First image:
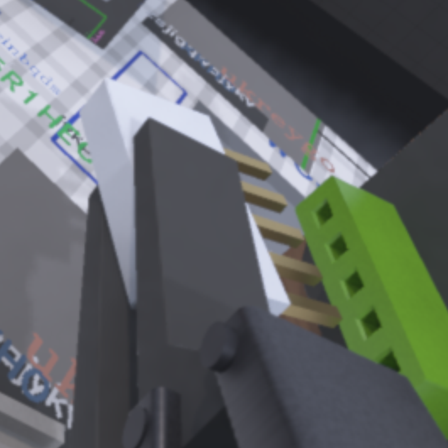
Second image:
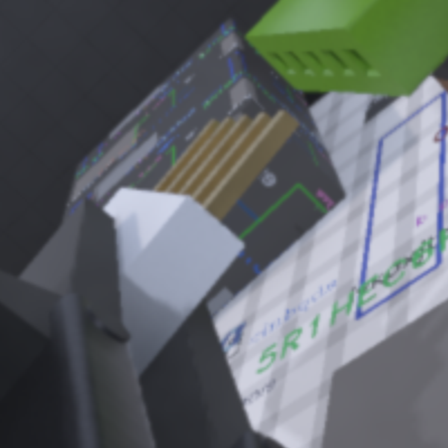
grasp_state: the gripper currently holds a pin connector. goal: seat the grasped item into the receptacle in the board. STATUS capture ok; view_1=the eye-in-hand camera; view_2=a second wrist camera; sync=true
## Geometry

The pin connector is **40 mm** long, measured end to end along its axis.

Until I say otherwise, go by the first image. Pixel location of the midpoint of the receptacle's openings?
(351, 283)
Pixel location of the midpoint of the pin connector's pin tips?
(298, 239)
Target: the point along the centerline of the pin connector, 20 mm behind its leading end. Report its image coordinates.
(212, 211)
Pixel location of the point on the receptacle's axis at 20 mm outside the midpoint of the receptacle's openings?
(269, 247)
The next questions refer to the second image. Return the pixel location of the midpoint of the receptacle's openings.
(317, 63)
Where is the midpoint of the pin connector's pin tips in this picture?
(251, 121)
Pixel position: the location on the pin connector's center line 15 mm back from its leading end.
(180, 206)
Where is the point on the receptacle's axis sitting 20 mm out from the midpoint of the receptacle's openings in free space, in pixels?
(213, 174)
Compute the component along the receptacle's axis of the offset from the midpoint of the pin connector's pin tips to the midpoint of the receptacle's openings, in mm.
11
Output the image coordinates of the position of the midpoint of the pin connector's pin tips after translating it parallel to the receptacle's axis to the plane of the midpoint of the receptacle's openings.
(304, 63)
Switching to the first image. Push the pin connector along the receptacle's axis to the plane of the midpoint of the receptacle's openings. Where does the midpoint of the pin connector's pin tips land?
(340, 258)
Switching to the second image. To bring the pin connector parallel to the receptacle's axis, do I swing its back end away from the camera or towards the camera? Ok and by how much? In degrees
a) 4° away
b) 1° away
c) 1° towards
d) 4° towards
a
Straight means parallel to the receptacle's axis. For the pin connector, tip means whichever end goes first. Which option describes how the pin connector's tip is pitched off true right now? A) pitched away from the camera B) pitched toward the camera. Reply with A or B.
A
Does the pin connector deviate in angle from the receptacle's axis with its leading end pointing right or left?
left
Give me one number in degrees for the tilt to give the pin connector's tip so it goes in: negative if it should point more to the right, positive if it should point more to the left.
-3°
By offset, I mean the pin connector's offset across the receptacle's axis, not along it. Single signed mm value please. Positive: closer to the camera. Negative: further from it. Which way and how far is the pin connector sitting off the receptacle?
-5
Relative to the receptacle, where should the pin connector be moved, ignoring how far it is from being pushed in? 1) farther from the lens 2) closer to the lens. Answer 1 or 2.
2
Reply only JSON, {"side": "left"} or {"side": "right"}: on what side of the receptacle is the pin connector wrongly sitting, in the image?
{"side": "left"}
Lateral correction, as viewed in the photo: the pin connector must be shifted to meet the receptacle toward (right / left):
Right
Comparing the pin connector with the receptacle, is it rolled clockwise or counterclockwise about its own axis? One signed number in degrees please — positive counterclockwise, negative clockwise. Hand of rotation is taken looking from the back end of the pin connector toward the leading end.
+2
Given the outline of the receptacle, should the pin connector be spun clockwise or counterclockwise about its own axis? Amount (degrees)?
2° clockwise
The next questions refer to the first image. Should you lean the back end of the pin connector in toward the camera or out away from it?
away
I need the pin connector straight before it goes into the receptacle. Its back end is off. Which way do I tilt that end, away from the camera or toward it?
Away from the camera.
